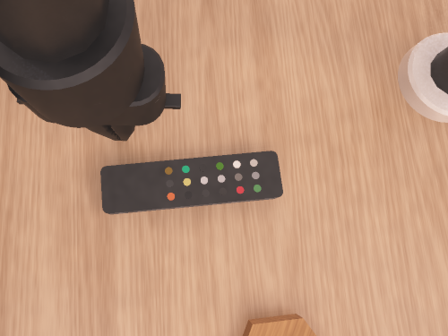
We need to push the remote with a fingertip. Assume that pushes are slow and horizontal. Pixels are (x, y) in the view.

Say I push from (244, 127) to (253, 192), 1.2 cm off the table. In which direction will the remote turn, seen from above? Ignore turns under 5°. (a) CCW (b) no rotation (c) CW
c
